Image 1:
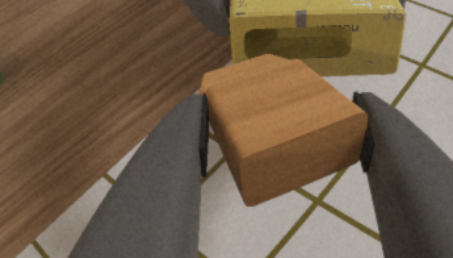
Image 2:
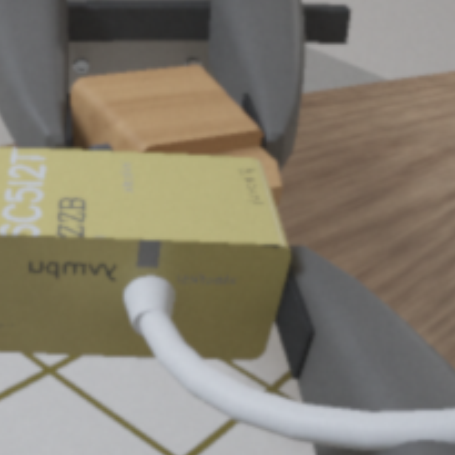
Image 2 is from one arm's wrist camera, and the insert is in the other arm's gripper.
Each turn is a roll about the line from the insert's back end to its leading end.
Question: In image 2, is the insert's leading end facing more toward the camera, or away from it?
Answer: toward
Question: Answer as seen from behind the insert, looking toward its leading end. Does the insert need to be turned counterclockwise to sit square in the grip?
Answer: no
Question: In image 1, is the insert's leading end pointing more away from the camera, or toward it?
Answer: away
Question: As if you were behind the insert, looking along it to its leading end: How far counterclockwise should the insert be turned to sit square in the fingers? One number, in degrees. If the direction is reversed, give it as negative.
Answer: -5
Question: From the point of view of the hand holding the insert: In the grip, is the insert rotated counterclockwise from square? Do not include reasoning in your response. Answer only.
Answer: yes
